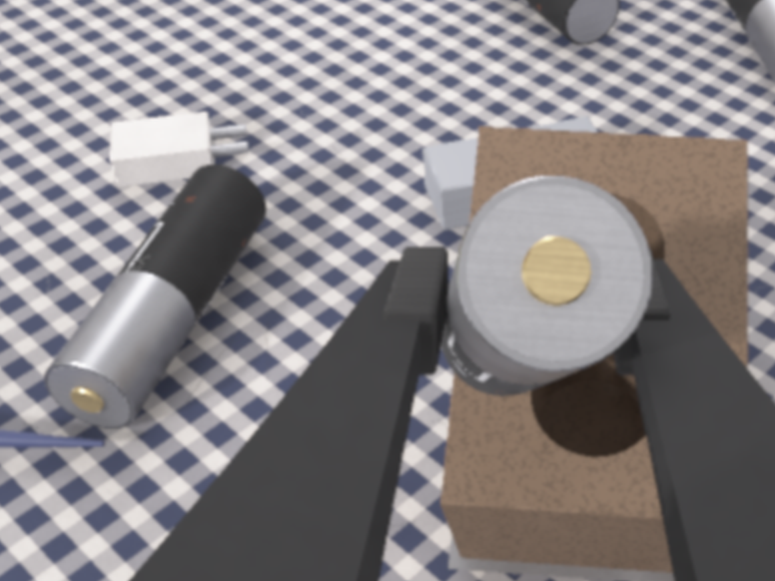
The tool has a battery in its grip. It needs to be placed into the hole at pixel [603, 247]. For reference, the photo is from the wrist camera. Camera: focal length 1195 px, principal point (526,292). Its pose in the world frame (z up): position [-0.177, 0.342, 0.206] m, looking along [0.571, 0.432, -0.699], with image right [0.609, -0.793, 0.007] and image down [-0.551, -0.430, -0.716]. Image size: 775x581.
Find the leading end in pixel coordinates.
(503,332)
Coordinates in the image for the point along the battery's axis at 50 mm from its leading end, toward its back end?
(535,295)
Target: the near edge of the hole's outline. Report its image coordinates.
(604,304)
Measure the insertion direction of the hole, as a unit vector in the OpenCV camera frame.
[0.02, 0.40, 0.92]
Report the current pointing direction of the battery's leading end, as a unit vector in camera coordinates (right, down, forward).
[-0.10, 0.12, 0.99]
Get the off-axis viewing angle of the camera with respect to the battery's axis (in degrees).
7 degrees
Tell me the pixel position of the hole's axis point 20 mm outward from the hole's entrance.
(607,195)
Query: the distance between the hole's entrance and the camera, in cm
21.5 cm
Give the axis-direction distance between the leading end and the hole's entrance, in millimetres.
12.0 mm
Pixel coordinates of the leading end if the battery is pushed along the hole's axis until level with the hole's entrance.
(506,357)
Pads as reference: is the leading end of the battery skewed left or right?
left
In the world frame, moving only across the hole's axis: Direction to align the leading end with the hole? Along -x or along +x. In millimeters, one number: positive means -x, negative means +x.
-25.6
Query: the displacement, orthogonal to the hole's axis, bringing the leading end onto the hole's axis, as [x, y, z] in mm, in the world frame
[25.6, -2.0, 8.4]
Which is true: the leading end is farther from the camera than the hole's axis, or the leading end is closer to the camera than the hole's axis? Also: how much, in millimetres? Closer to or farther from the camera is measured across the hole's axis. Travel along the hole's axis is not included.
closer, 21.0 mm
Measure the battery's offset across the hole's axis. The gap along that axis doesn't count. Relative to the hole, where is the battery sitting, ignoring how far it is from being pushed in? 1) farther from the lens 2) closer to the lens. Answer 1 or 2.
2
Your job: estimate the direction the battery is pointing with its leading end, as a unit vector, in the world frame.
[0.44, 0.45, -0.78]
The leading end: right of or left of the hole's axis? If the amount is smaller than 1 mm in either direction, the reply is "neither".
left
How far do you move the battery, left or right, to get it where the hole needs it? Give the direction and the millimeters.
17.0 mm right
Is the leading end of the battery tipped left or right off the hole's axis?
left
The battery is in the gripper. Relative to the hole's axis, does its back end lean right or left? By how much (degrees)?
right, 7 degrees
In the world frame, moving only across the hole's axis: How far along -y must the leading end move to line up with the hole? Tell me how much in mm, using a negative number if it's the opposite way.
2.0
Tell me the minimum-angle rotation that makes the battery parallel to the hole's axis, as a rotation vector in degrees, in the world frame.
[-15, 9, -3]
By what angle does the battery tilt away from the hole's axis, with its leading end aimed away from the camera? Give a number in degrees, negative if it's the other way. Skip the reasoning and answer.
16
